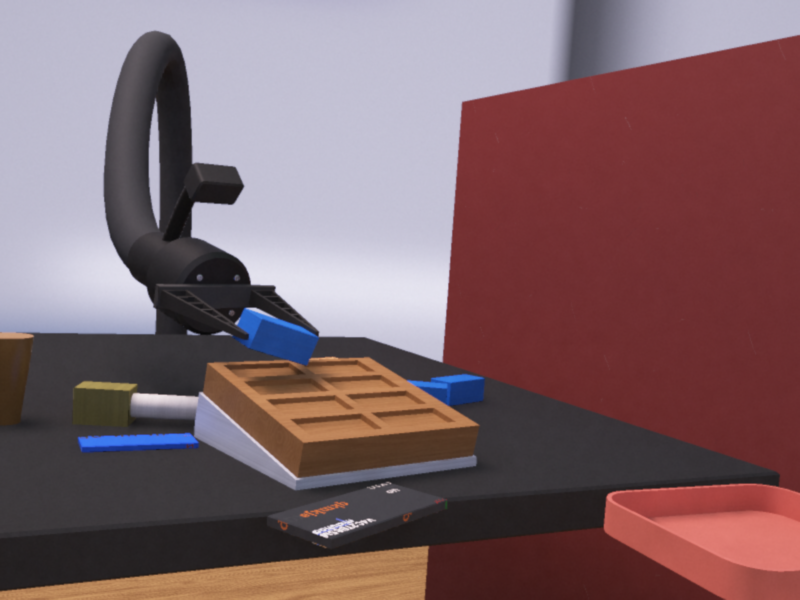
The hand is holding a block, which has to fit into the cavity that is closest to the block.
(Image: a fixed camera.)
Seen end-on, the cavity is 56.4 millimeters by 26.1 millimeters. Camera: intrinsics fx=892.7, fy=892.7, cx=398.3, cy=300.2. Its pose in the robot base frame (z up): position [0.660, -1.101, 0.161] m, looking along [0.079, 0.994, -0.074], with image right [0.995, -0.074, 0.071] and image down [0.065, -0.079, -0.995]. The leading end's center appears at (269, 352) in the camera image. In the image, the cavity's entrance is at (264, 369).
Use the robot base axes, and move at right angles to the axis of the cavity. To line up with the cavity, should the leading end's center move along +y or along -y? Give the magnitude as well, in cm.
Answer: Can't tell exactly from this view: somewhere between 0.5 cm -y and 0.5 cm +y. I'd look again from closer, or from another side.

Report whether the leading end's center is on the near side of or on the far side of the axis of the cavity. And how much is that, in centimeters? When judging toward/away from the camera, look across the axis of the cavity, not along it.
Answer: Can't tell exactly from this view: probably between 1.0 cm to the near side and 0.0 cm. I'd look again from closer, or from another side.

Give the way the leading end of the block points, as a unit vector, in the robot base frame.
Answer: [-0.34, -0.01, -0.94]

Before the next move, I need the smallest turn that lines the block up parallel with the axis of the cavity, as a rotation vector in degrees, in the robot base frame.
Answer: [10, -14, -3]

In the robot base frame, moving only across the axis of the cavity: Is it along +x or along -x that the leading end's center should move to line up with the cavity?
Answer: -x

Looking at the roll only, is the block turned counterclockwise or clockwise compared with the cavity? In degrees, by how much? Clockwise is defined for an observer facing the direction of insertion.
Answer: Counterclockwise, 4°

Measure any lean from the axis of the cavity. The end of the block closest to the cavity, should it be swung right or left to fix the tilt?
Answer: It should be swung right.

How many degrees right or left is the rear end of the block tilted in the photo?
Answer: 14° right.

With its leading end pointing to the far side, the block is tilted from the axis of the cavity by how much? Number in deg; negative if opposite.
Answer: -9

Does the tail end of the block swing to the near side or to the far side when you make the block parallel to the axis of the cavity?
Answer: Near side

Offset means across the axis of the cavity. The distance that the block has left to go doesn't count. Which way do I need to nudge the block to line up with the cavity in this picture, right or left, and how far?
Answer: Left, 1 mm
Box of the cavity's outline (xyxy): [222, 362, 306, 377]
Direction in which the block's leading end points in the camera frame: [-0.40, 0.91, 0.03]
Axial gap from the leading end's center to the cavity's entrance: 1.5 cm
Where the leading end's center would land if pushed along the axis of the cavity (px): (266, 371)
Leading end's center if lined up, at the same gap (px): (268, 350)
